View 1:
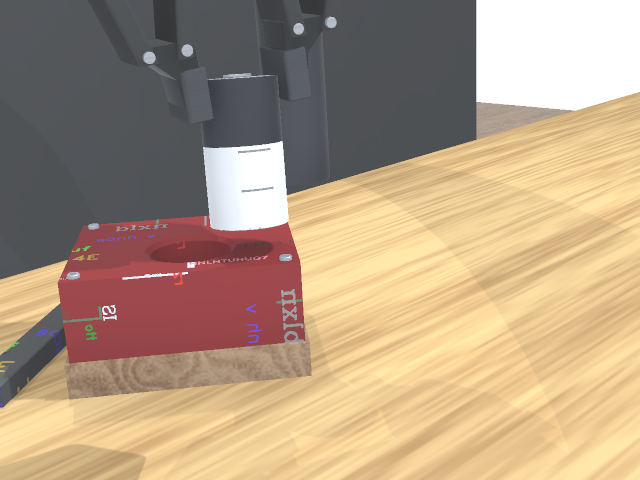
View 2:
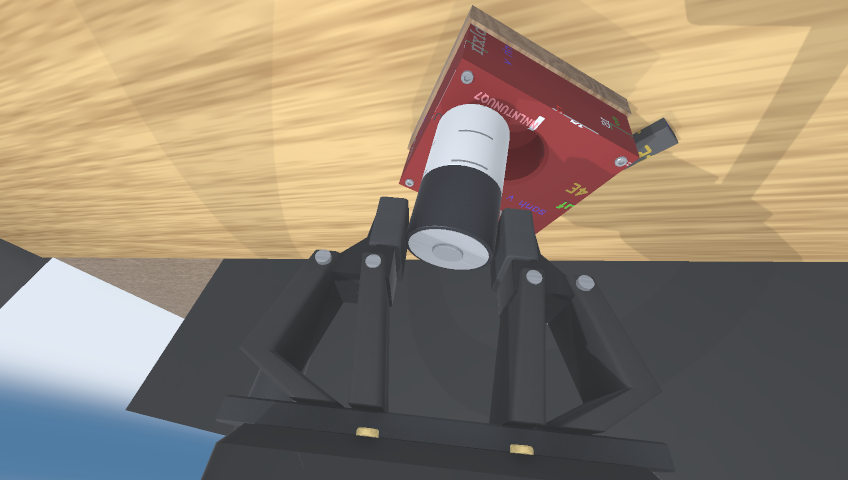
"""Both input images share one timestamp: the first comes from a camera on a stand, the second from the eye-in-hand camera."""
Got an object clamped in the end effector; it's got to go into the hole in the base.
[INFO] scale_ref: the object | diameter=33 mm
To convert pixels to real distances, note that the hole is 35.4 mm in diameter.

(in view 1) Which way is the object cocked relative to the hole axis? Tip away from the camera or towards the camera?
Towards

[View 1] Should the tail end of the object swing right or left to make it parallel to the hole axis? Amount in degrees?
0 degrees

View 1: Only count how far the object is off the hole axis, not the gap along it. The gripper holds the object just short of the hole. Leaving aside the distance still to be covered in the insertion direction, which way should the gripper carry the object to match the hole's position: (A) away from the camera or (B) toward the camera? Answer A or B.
A

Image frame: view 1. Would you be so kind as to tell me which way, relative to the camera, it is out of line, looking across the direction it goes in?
Toward the camera
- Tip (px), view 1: (249, 224)
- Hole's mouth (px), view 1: (190, 248)
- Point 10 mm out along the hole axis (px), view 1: (188, 226)
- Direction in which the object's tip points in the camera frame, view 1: [0.07, 0.98, 0.19]
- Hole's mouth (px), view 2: (508, 157)
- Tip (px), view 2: (472, 135)
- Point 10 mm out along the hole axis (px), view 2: (507, 170)
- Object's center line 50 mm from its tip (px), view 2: (453, 226)
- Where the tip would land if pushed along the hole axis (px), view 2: (474, 120)
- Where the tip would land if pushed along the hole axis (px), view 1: (251, 250)
